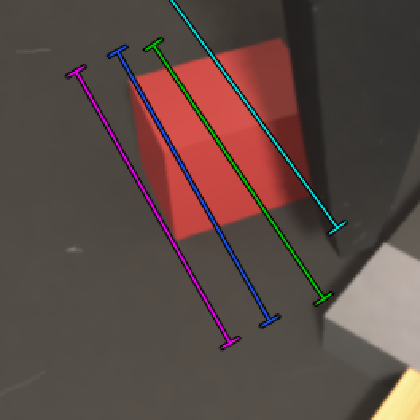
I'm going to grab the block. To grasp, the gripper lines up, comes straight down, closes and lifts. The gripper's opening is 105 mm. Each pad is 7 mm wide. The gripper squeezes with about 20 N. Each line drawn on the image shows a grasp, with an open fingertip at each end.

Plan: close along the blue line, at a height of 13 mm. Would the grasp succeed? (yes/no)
yes
